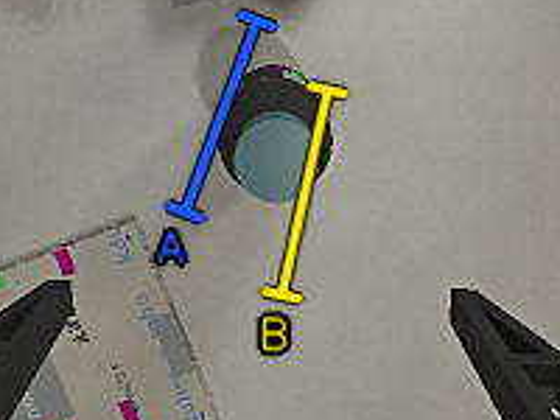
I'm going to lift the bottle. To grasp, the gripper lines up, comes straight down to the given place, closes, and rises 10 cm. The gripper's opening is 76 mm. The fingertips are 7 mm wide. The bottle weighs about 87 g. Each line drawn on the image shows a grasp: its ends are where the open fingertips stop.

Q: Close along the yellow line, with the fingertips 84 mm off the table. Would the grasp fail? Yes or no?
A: Yes
